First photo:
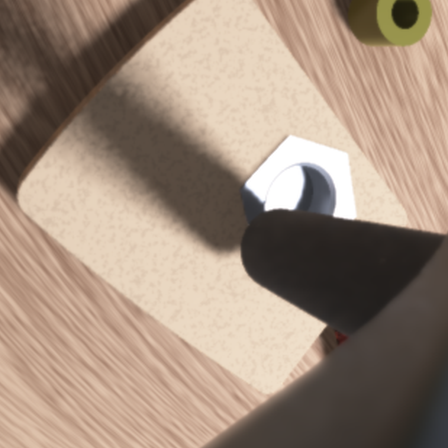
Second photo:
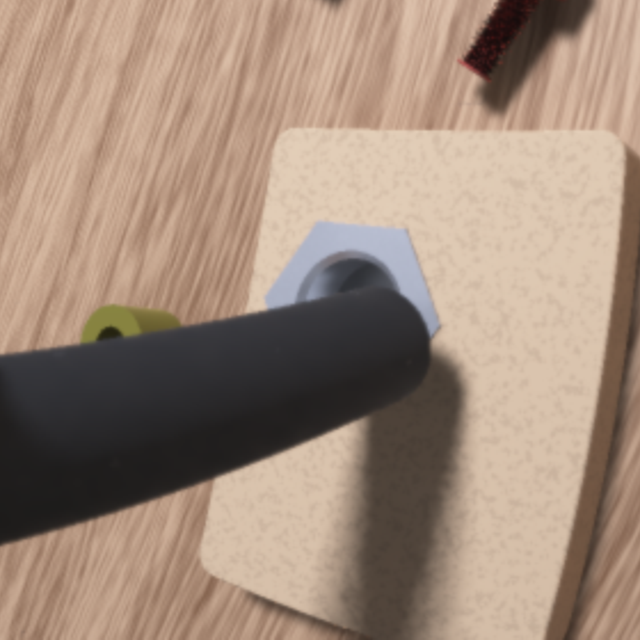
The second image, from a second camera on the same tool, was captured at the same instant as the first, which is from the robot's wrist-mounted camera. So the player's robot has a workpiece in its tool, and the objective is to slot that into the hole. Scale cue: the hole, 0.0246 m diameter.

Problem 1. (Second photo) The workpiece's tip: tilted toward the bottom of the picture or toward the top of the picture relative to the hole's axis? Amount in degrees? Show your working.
Tip at [376, 345]
50 mm back along its center line: [199, 401]
If it were straight, that would be at [215, 345]
The difference has a component of 58.3 px toward the bottom of the picture
At about 6.46 px/mm, that's 58.3 / 6.46 = 9.0 mm
Its rear end leans asin(9.0 / 50) = 10° that way, so its tip points toward the top of the picture
Answer: 10° up
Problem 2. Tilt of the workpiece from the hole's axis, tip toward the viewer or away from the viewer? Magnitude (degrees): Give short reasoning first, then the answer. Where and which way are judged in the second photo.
Tip at [376, 345]
50 mm back along its center line: [199, 401]
If it were straight, that would be at [215, 345]
The difference has a component of 16.3 px away from the viewer
At about 5.23 px/mm, that's 16.3 / 5.23 = 3.1 mm
Its rear end leans asin(3.1 / 50) = 4° that way, so its tip points toward the viewer
Answer: 4° toward
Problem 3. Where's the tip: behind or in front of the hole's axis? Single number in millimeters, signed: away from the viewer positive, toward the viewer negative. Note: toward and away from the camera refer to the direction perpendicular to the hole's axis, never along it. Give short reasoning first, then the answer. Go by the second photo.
The second photo: tip at [376, 345], hole at [346, 311]
The first photo: tip at [278, 248], hole at [301, 203]
Let g be the gap along the axis, d the offset away from the second photo's camera, and s the offset downward in the second photo
s ≈ 7.2 mm
In the second photo it looks -6.5 mm out along the axis: 0.5 g + 0.86 d - 0.03 s = -6.5
In the first photo it looks 14.7 mm across the axis (down is positive): -0.97 d - 0.23 s = 14.7
Solving: g = 16.4 mm, d = -16.9 mm
Answer: -16.9
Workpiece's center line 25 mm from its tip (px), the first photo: [310, 260]
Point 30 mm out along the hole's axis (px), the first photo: [349, 224]
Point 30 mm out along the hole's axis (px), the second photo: [268, 306]
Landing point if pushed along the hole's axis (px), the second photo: [413, 344]
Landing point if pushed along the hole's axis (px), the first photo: [257, 235]
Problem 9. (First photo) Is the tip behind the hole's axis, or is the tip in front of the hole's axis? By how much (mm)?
9.5 mm in front
